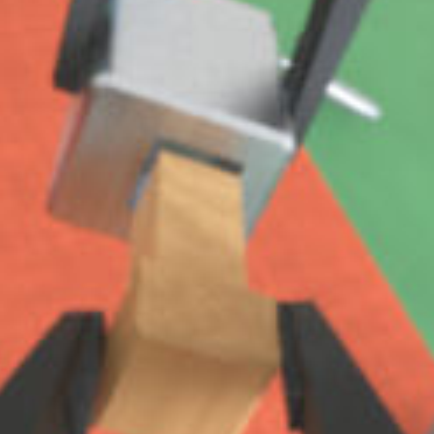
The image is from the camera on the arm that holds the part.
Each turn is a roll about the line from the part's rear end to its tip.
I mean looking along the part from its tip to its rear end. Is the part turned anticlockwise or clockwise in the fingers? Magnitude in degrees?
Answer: anticlockwise, 24.2°
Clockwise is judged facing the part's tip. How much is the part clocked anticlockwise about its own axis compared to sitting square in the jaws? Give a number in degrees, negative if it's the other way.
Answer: 24.2
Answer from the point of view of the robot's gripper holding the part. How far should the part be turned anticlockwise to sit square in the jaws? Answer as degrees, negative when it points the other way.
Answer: 24.2
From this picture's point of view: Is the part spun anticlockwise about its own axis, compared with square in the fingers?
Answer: no
